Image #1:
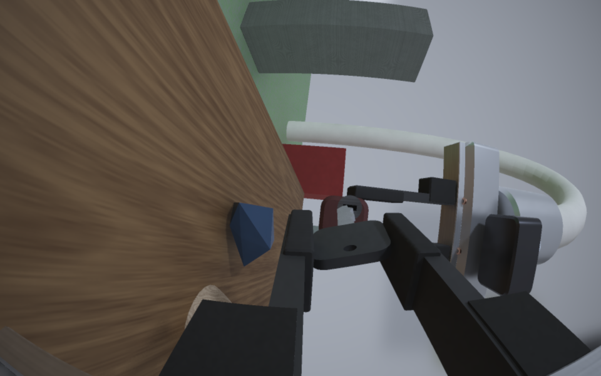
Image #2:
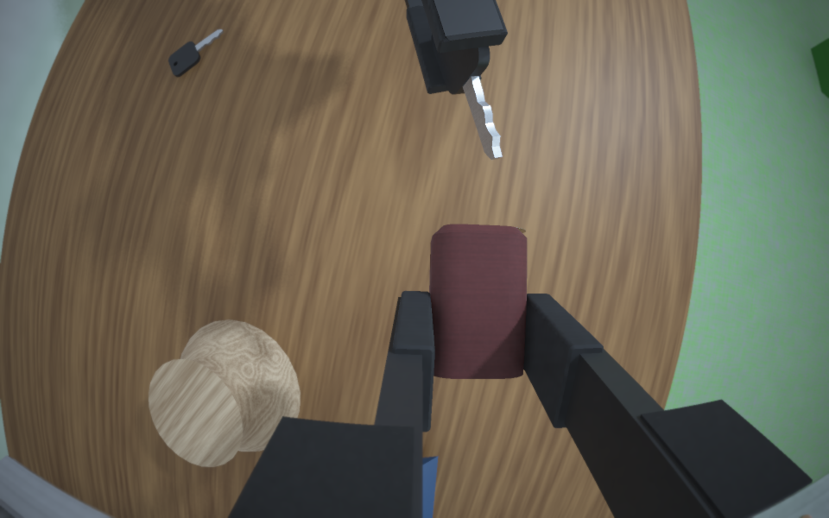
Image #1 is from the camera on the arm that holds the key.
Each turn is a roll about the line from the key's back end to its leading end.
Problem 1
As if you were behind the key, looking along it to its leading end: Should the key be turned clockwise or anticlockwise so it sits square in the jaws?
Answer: Clockwise
